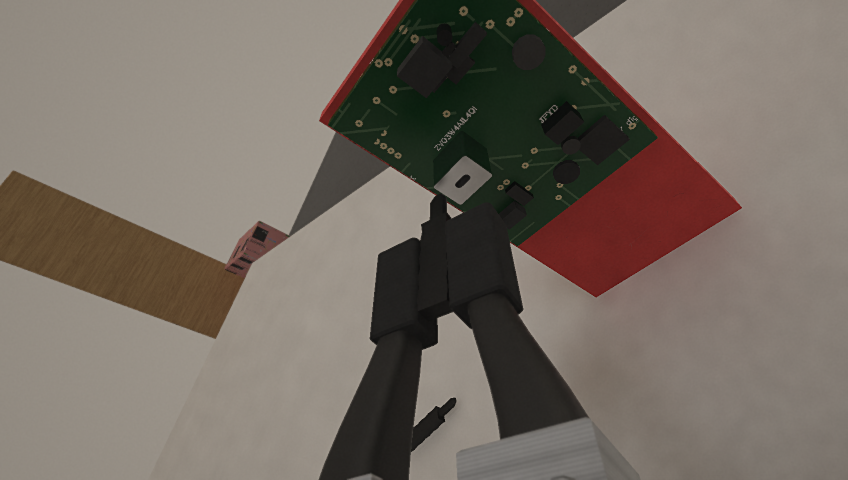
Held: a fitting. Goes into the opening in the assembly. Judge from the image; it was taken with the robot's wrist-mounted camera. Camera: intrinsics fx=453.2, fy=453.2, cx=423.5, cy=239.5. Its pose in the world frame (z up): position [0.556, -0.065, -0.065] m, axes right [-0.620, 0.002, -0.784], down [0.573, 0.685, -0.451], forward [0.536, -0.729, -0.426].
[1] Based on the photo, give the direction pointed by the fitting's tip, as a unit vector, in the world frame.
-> [0.00, -1.00, -0.04]
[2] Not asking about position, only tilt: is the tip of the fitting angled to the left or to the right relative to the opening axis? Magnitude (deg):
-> right, 2°
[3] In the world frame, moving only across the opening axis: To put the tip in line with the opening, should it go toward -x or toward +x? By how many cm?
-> -x, 0.57 cm
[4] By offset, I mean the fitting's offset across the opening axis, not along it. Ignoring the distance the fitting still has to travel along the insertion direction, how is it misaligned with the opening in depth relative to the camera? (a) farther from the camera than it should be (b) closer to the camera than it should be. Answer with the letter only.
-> a
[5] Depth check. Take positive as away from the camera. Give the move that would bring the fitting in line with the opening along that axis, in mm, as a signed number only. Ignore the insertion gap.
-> -2.0
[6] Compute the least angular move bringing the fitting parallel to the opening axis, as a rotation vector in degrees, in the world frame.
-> [-2, 0, 0]
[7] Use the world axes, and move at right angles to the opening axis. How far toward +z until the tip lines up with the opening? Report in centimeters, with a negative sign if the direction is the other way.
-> -0.31
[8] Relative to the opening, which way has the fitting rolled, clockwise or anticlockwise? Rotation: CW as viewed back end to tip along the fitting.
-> clockwise
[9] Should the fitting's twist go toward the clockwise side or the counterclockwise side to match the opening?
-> counterclockwise
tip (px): [438, 196]
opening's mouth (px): [462, 181]
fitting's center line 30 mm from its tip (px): [437, 286]
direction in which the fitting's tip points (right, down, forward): [0.03, -0.67, 0.75]
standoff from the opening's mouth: 0.26 cm
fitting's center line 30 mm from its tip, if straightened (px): [442, 289]
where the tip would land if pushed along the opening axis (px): [438, 189]
